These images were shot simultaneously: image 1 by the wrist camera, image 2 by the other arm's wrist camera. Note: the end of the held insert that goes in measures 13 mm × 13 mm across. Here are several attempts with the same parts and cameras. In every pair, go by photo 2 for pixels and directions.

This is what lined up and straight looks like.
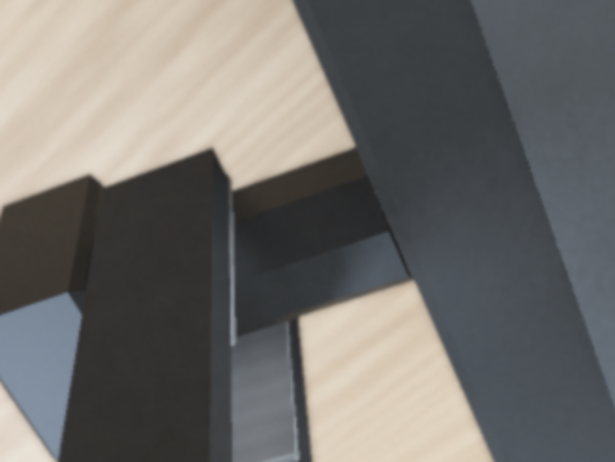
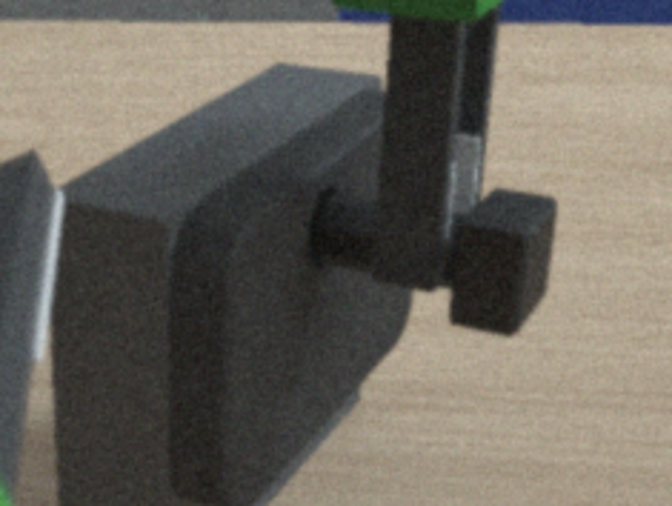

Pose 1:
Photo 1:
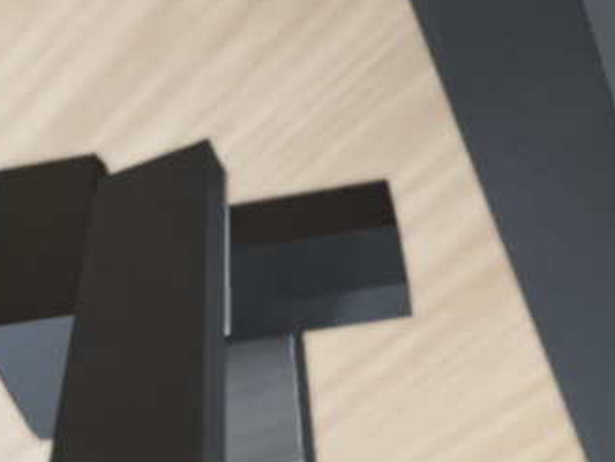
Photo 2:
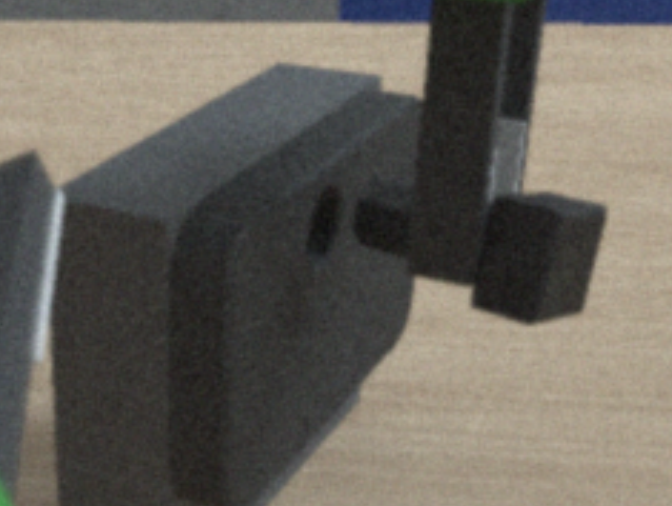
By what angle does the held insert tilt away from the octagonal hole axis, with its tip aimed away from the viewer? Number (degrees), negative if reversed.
11
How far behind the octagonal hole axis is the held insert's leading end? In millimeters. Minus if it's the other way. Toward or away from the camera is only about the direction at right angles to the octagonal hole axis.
-1.4
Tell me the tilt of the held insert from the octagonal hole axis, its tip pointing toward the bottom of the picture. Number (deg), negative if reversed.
-5
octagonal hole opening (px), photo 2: (325, 226)

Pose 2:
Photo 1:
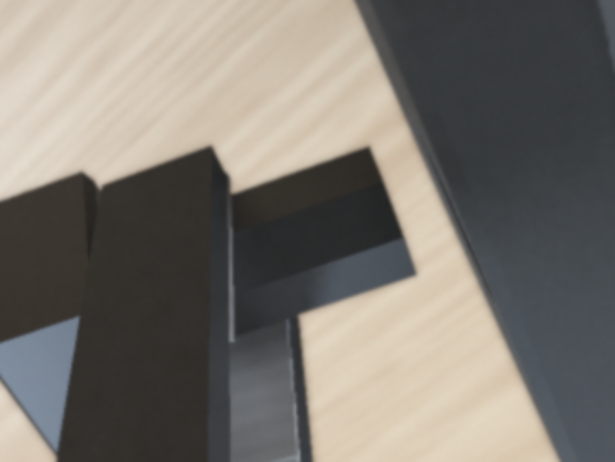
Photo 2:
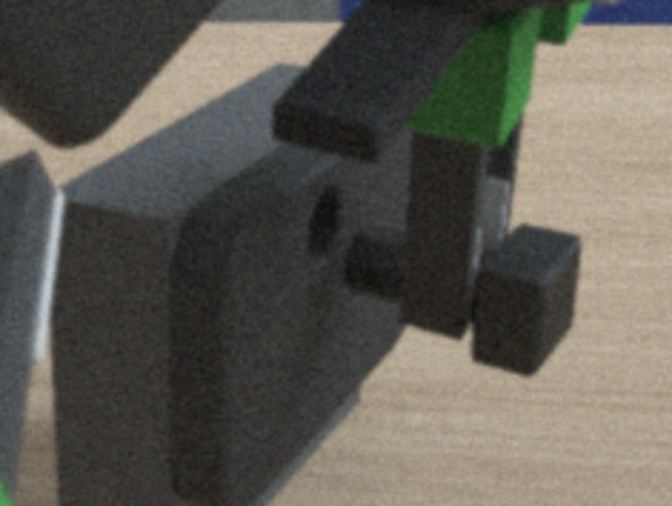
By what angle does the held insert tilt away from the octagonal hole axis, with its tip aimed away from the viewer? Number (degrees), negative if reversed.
4
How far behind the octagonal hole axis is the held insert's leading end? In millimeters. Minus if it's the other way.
8.8
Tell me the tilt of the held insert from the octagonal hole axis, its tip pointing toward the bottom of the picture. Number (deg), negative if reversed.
-2
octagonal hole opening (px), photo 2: (325, 226)
